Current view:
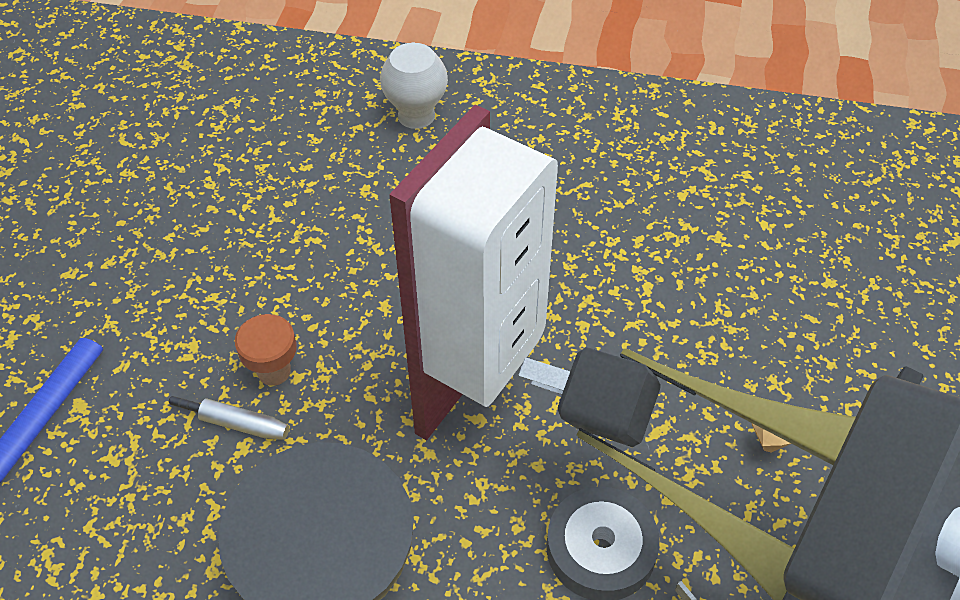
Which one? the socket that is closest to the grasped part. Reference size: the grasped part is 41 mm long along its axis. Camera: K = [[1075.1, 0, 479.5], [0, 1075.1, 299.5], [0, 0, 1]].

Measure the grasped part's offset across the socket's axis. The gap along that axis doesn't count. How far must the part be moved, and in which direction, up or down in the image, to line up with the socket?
11.3 mm up
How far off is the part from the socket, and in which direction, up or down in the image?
11.3 mm down
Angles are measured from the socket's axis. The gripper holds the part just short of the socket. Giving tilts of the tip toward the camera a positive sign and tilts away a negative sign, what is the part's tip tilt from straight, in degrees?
-7°
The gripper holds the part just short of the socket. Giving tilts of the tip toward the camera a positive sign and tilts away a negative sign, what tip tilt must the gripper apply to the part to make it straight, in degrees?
+7°
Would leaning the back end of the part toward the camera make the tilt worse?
Yes
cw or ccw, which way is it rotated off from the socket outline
ccw
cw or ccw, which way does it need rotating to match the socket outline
cw
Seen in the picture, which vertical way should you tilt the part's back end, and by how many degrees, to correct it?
Down, 10°
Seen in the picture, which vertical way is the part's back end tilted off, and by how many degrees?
Up, 10°
